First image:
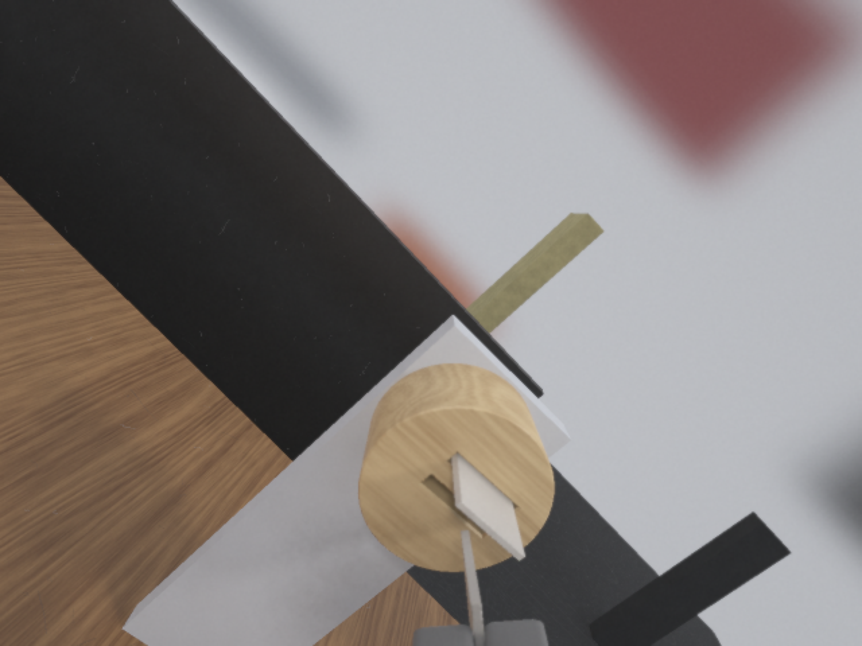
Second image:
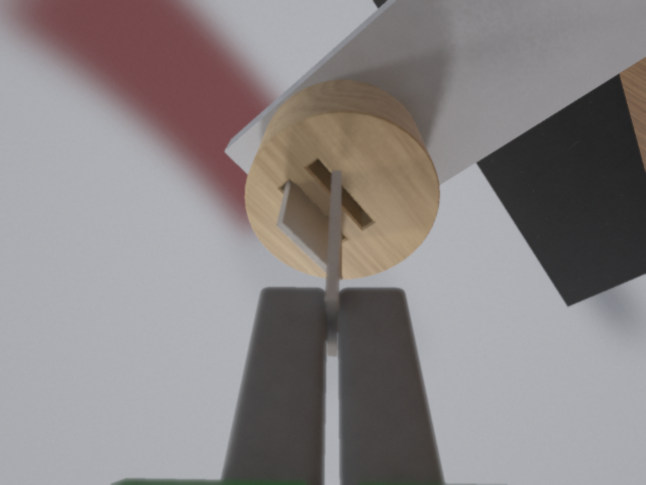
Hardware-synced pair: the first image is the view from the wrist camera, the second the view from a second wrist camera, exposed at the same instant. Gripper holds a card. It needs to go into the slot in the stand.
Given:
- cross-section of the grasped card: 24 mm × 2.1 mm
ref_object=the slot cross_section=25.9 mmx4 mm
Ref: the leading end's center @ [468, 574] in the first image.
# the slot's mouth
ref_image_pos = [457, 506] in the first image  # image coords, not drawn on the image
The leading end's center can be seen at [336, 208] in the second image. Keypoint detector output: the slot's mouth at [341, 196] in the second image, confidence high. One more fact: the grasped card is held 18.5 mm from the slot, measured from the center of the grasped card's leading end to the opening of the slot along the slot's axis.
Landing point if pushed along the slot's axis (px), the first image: [464, 526]
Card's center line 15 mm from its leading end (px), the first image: [473, 609]
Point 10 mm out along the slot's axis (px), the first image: [459, 530]
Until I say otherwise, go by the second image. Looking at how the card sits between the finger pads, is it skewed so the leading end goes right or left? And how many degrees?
2° right
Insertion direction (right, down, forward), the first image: [-0.01, -0.32, 0.95]
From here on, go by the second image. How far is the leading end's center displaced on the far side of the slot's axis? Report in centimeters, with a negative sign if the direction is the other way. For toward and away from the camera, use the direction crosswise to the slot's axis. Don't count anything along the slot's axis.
-0.71
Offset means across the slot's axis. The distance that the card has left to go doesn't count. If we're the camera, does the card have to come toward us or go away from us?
away from us
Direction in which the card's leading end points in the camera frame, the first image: [-0.01, -0.06, 1.00]
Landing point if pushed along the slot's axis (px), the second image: [337, 173]
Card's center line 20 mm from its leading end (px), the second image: [334, 278]
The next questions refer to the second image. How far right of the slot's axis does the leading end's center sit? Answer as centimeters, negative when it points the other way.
-0.13
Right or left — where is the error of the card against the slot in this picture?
Left
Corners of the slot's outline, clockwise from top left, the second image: [307, 167], [318, 159], [373, 221], [362, 228]
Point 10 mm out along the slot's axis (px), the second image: [342, 214]
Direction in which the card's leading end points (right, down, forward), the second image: [0.05, -0.78, 0.62]
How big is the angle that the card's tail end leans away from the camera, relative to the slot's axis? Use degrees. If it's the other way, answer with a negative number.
15
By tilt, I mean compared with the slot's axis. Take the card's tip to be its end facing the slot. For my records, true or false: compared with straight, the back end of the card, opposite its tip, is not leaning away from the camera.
False
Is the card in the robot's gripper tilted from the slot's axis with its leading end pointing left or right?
Right
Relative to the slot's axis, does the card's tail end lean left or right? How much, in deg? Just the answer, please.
2° left
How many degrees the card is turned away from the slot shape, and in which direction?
39° clockwise
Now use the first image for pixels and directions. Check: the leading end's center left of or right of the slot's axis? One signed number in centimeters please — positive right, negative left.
0.14
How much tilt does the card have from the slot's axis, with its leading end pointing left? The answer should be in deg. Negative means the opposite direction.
1
